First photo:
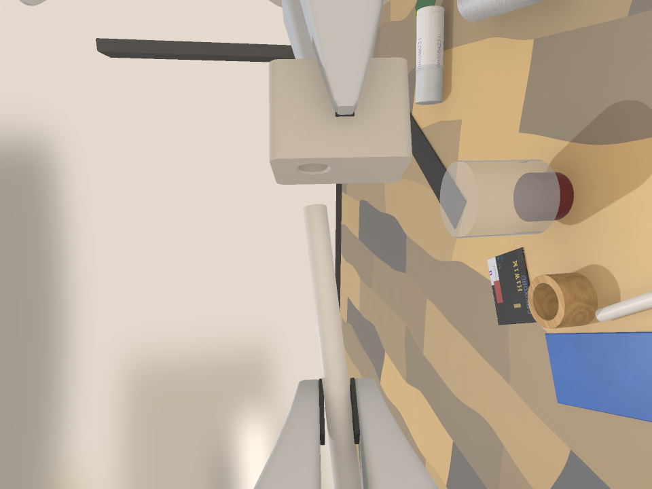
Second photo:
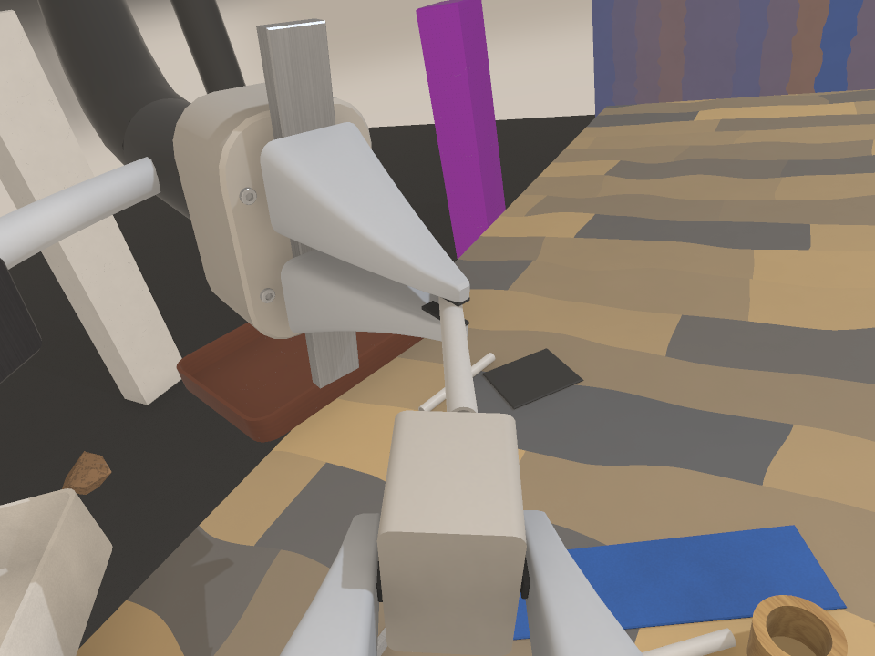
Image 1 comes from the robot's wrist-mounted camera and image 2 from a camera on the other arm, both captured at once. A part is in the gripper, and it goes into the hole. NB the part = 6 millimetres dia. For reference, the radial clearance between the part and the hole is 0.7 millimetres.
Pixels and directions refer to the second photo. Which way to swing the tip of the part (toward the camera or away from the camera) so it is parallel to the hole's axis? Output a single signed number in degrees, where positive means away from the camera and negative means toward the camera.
+5

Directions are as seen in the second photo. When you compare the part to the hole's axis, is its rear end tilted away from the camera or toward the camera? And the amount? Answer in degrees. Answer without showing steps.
Away, 5°

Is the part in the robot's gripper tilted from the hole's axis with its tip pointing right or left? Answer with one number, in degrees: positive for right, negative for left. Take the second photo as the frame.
+4
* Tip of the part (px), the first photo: (314, 207)
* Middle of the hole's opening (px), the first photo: (313, 169)
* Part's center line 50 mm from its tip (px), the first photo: (339, 416)
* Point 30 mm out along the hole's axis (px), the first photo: (315, 291)
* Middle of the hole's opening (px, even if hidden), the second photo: (440, 452)
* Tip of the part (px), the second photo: (463, 419)
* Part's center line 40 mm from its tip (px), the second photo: (452, 319)
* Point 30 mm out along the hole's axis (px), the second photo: (445, 351)
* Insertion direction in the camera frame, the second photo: [-0.05, 0.58, -0.81]
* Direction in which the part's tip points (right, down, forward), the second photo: [0.03, 0.50, -0.86]
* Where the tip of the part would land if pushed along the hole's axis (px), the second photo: (462, 453)
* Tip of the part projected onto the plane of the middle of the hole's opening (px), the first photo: (314, 174)
